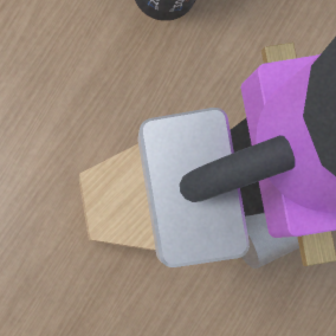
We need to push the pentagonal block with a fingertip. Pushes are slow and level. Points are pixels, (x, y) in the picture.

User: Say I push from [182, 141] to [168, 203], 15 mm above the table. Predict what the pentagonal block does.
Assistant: It slides, and turns clockwise by about 35° (seen from above).
